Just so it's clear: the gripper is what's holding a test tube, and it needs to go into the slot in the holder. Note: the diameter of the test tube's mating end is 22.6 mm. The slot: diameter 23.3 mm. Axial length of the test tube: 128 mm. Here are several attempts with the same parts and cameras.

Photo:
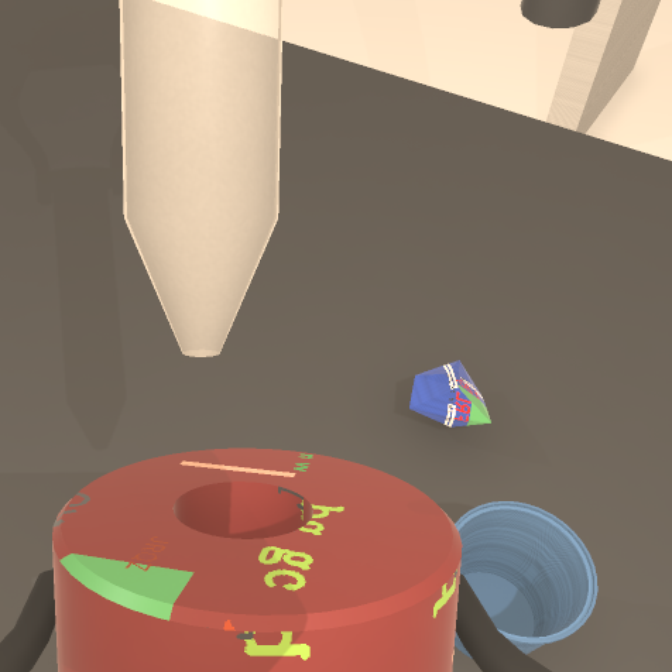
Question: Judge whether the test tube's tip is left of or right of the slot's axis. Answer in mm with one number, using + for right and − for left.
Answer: -6.9
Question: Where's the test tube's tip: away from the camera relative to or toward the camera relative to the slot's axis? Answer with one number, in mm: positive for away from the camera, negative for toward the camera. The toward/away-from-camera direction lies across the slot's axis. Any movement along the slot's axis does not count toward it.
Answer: -5.0
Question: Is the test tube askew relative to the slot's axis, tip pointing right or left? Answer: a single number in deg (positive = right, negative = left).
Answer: 0
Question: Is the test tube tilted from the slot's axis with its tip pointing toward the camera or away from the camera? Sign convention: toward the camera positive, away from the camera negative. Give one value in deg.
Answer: 0
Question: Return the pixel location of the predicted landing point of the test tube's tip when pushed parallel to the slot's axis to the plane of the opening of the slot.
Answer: [200, 519]
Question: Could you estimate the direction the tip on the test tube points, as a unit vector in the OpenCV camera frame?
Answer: [0.00, 0.98, 0.20]

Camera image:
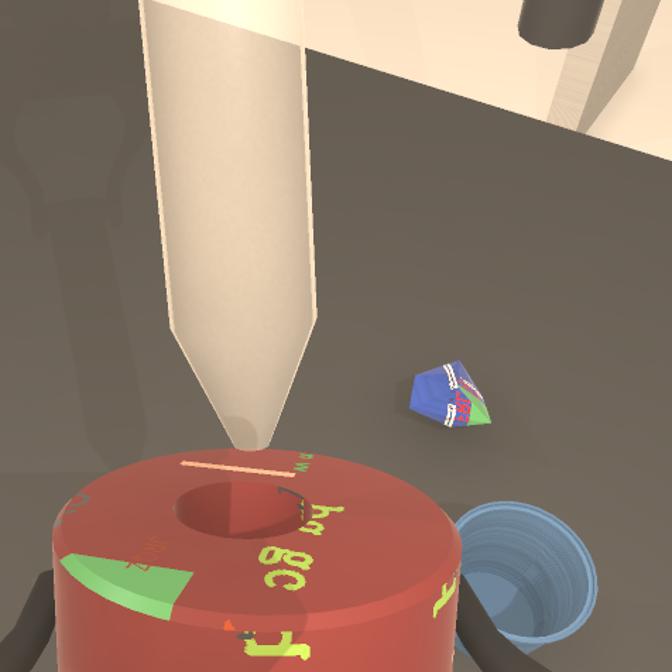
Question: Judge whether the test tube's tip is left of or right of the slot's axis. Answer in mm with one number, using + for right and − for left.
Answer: 1.3
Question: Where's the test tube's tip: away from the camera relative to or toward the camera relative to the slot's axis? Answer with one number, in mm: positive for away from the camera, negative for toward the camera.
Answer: -1.6
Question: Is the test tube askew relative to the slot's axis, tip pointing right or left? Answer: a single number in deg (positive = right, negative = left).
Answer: 5
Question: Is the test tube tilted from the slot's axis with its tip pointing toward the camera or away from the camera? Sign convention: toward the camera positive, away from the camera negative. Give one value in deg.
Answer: -3
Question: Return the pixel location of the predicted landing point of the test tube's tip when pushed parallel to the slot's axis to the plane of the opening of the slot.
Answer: [250, 511]
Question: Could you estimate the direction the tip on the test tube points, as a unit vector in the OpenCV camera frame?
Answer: [0.08, 0.97, 0.25]

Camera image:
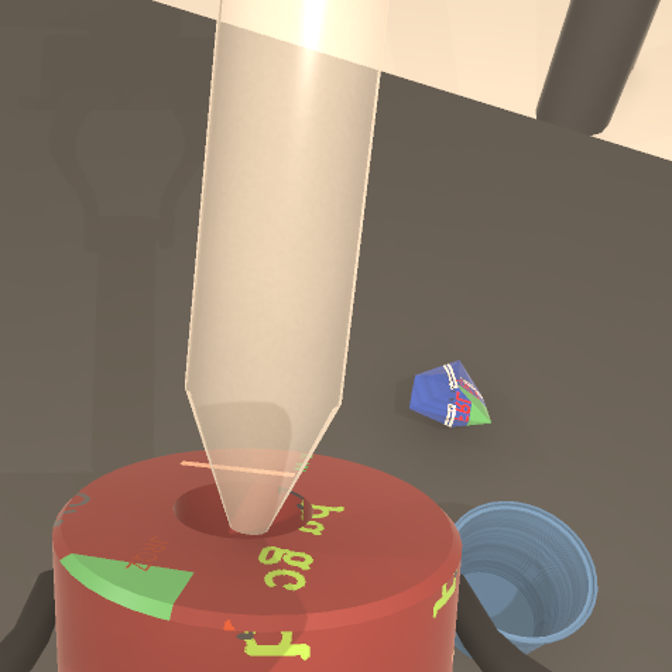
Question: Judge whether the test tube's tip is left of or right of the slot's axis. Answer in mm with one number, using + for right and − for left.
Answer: 1.0
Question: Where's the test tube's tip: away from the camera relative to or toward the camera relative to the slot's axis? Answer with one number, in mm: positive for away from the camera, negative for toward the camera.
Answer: -13.2
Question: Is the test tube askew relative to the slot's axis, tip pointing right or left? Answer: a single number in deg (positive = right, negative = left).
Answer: -5
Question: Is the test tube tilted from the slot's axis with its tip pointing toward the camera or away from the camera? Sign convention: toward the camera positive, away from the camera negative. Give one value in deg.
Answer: 4
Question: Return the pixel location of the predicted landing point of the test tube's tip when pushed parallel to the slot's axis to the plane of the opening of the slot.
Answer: [248, 543]
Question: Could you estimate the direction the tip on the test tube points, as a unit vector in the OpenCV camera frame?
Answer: [-0.09, 0.99, 0.14]

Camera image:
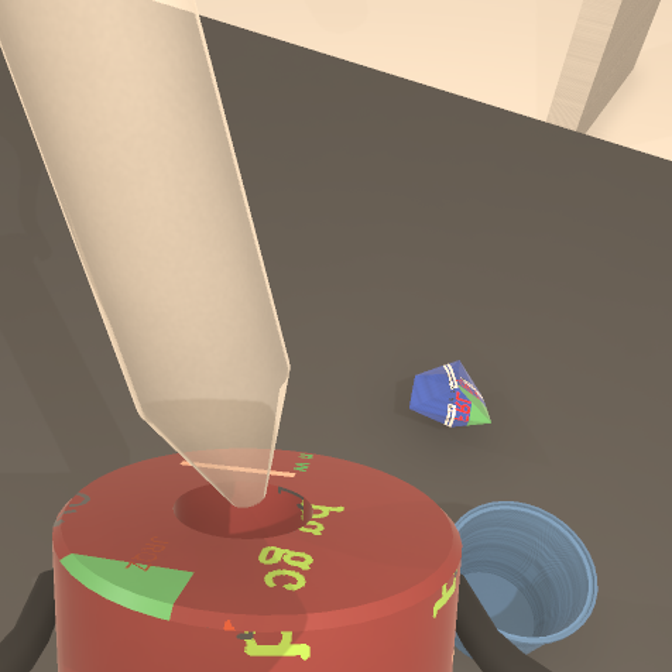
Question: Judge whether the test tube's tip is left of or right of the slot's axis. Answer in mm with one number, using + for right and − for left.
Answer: 0.8
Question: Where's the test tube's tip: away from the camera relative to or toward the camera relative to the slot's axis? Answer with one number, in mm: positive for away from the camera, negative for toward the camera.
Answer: -8.6
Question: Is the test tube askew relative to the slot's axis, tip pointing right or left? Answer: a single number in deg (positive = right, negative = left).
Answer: 15
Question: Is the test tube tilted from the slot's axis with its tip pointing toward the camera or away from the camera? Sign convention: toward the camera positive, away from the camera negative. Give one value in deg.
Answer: -15
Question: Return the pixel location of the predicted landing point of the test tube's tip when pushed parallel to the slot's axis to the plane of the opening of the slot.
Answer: [247, 530]
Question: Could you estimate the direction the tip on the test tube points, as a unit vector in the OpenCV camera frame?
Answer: [0.27, 0.87, 0.41]

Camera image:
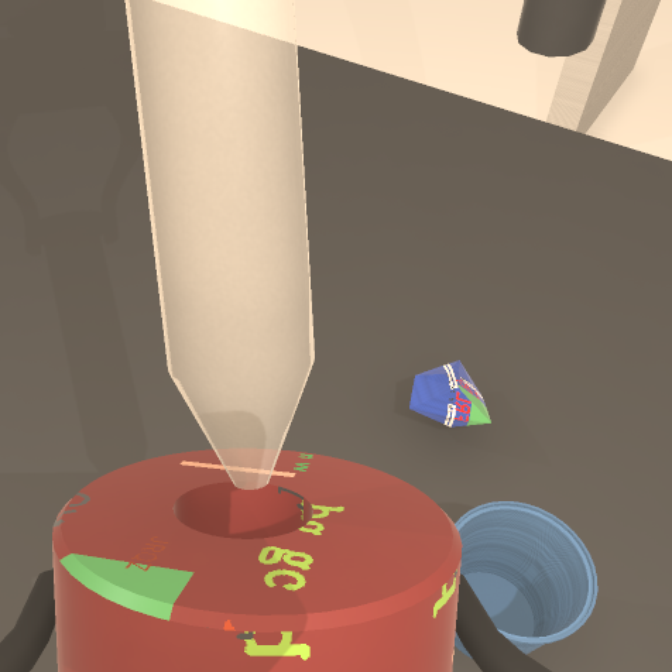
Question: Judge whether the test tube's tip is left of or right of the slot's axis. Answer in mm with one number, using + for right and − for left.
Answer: 1.3
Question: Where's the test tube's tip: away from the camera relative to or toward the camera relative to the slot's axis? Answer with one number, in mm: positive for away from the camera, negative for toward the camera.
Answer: -2.4
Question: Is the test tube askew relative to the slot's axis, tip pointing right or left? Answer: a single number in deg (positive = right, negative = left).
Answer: 5
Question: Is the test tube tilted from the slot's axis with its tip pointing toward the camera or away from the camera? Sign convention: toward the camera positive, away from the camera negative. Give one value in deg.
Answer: -5
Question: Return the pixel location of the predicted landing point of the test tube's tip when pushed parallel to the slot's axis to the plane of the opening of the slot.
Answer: [250, 513]
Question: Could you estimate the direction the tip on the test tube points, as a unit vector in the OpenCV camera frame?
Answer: [0.10, 0.96, 0.27]

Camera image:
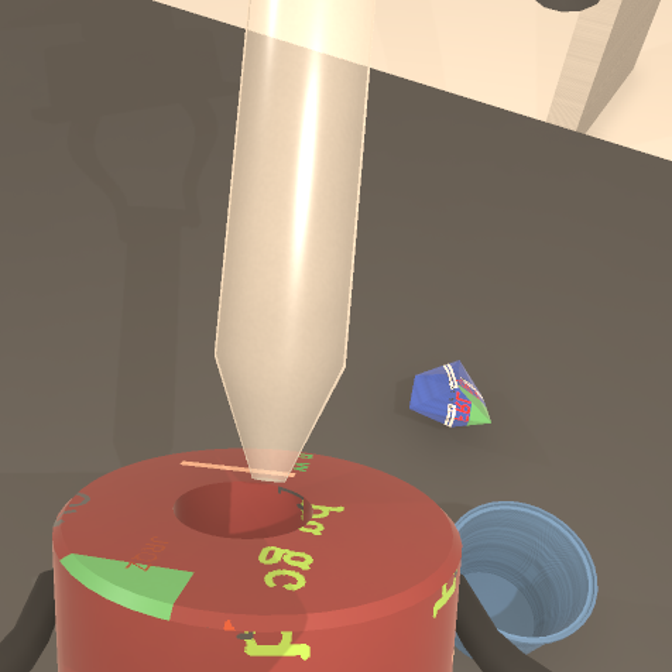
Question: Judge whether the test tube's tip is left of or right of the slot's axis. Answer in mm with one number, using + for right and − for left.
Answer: 4.3
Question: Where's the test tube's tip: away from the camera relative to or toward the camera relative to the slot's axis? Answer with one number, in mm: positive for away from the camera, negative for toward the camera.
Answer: 3.6
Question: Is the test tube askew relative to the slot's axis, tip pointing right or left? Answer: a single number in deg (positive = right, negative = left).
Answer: -4
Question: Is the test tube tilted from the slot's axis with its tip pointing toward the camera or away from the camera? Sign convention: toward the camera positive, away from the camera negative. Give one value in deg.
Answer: 16
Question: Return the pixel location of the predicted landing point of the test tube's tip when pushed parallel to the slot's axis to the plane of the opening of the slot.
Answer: [268, 499]
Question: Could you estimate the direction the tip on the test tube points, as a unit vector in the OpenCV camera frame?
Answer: [-0.10, 0.99, -0.08]

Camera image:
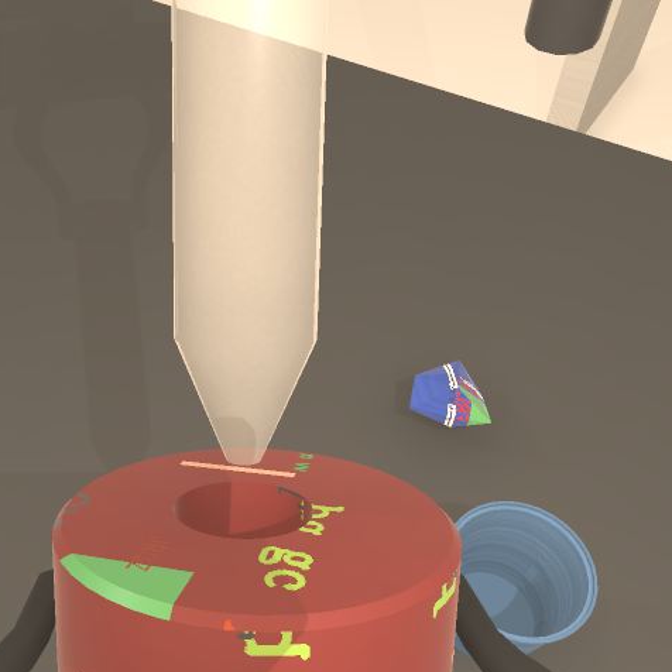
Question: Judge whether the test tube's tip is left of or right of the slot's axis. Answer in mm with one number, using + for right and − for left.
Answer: 0.0
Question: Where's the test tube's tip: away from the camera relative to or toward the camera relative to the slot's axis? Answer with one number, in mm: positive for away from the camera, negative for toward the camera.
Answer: 0.0
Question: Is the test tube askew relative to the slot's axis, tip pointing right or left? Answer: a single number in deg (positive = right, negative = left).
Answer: 0
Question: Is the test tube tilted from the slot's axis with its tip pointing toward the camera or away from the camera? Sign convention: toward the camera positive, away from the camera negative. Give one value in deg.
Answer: 0
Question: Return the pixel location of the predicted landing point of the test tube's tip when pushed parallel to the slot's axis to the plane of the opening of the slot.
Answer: [242, 507]
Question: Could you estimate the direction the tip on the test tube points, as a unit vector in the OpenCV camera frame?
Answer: [0.00, 0.98, 0.20]

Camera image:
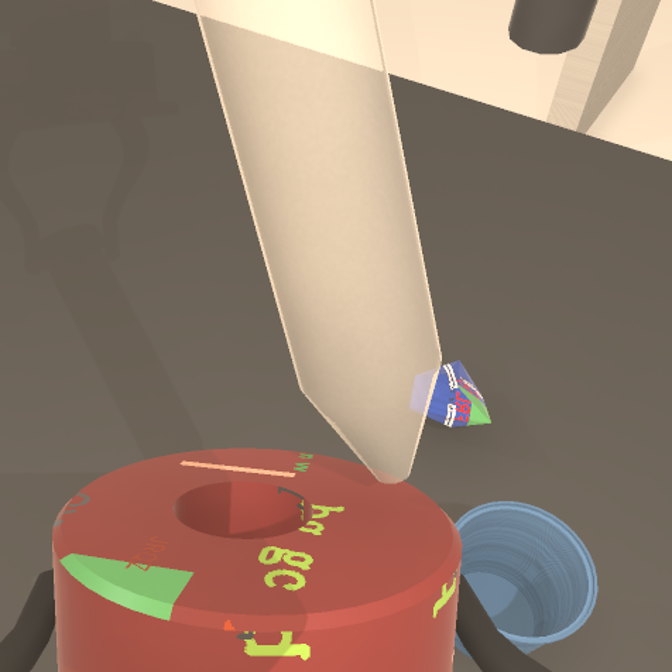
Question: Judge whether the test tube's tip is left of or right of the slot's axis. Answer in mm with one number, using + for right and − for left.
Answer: 24.7
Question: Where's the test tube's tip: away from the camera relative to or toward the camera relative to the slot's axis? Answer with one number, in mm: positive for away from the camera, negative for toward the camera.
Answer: 7.2
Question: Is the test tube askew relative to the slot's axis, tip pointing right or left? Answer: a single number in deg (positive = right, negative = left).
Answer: 15
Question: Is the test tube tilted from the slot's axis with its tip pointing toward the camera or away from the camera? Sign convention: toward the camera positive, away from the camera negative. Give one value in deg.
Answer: -14
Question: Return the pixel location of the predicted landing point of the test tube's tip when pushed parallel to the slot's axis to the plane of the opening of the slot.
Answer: [391, 500]
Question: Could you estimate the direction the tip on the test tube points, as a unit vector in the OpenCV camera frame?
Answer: [0.29, 0.88, 0.37]
